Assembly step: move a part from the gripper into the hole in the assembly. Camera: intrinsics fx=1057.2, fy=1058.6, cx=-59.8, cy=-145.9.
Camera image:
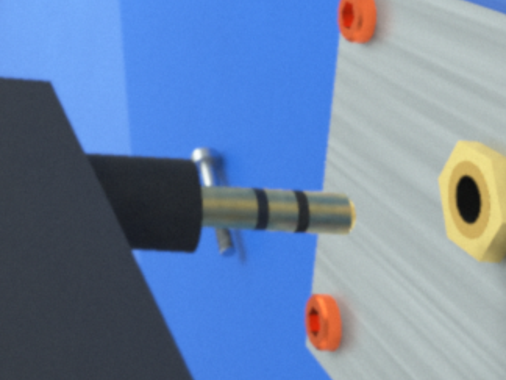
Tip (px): (350, 214)
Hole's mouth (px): (468, 199)
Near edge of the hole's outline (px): (481, 200)
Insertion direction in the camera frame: [0.99, 0.09, 0.05]
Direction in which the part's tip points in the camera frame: [1.00, 0.06, 0.01]
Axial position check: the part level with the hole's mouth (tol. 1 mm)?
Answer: No
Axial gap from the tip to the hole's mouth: 11 mm
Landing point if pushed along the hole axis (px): (466, 223)
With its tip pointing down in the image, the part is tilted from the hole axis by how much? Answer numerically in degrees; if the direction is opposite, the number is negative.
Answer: -1
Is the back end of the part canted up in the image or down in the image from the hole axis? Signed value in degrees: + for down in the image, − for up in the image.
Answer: 1
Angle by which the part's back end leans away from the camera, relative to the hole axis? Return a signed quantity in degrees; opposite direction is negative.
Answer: 3
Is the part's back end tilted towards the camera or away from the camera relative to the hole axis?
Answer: Away
